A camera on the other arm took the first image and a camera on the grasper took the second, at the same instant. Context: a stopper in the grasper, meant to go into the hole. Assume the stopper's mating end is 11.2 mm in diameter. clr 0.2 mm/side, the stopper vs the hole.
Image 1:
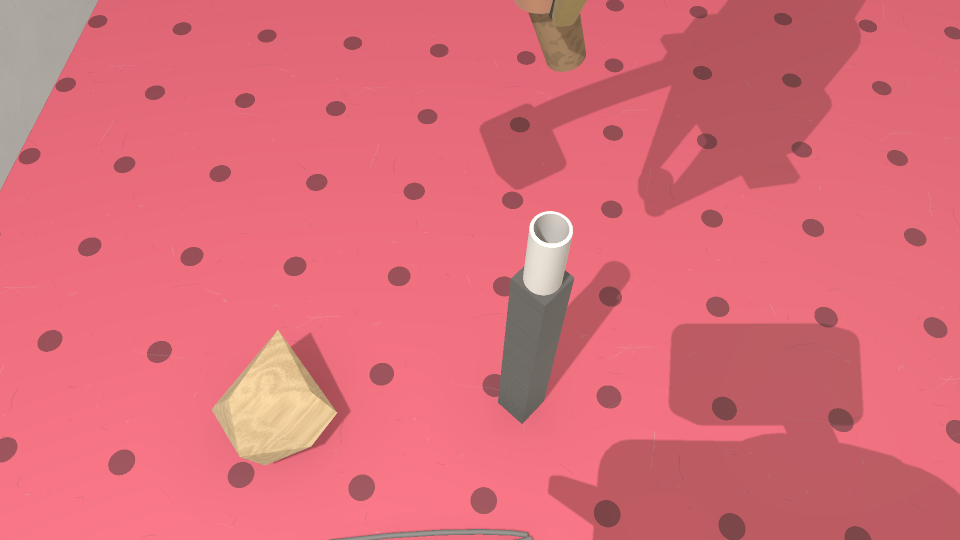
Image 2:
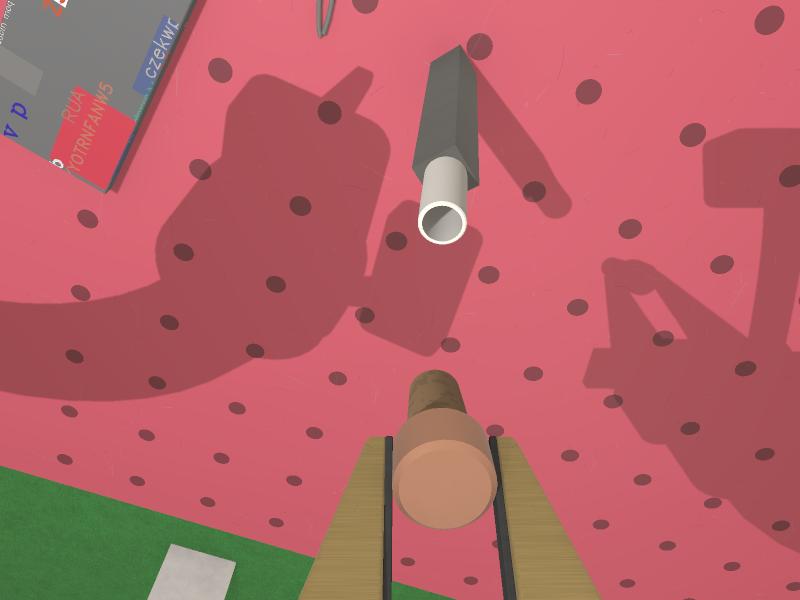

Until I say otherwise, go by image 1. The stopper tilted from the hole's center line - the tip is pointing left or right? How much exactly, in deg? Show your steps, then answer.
Tip at [565, 56]
10 mm back along its center line: [557, 24]
If it were straight, that would be at [570, 23]
The difference has a component of 12.8 px left
At about 4.41 px/mm, that's 12.8 / 4.41 = 2.9 mm
Its back end leans asin(2.9 / 10) = 17° that way, so its tip points right
Answer: Right, 17 degrees
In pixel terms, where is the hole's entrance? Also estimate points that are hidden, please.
[551, 228]
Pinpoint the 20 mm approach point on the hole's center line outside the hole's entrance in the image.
[557, 191]
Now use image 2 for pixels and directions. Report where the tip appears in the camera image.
[434, 392]
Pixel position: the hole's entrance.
[442, 223]
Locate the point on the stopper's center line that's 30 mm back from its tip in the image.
[444, 485]
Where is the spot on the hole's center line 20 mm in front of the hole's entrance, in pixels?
[439, 260]
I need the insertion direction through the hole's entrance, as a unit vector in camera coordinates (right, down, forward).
[0.09, -0.57, 0.82]
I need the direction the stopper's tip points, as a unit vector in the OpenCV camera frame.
[0.00, -0.32, 0.95]
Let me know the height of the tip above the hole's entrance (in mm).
73.9 mm
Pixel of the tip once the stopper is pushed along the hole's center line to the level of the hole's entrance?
[446, 212]
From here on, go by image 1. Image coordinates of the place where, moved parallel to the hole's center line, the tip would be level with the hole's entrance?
[539, 228]
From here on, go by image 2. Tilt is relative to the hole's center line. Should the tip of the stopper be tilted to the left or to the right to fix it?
The tip should be tilted to the right.
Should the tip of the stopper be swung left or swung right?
It should be swung right.
